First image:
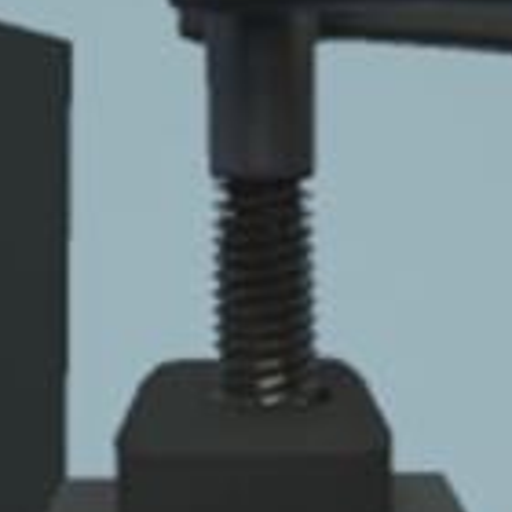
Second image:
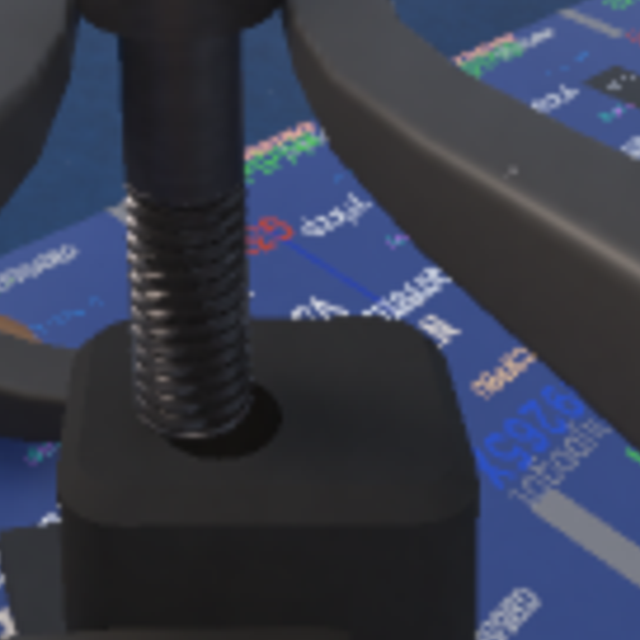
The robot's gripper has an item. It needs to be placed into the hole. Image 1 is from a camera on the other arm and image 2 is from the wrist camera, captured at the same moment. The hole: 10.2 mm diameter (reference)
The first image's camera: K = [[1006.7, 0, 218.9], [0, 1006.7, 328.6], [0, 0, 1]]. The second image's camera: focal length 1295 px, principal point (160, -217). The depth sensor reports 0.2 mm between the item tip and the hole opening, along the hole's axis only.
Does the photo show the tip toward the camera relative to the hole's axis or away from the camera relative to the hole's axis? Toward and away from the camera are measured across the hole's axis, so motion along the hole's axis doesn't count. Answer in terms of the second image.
Away
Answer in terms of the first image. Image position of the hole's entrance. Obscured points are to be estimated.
(279, 395)
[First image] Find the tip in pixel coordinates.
(266, 399)
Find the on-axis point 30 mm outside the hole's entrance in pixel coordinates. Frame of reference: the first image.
(274, 69)
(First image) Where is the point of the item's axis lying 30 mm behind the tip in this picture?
(260, 65)
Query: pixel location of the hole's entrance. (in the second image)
(219, 415)
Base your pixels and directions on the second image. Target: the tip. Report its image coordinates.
(192, 403)
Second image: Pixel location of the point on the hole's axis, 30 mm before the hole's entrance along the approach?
(208, 72)
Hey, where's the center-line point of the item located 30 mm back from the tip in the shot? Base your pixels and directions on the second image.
(181, 64)
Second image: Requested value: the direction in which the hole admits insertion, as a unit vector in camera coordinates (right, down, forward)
[0.04, 0.98, 0.20]
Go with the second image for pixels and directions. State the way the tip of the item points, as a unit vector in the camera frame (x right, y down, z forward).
[0.04, 0.98, 0.20]
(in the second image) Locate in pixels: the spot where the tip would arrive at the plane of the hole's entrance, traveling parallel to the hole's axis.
(192, 404)
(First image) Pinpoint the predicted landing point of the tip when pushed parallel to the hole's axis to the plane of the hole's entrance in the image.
(266, 400)
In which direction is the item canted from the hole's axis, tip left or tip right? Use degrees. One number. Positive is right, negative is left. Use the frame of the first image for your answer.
0
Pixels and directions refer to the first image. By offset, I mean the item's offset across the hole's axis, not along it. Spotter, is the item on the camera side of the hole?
Yes
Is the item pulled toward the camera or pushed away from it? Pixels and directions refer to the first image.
pulled
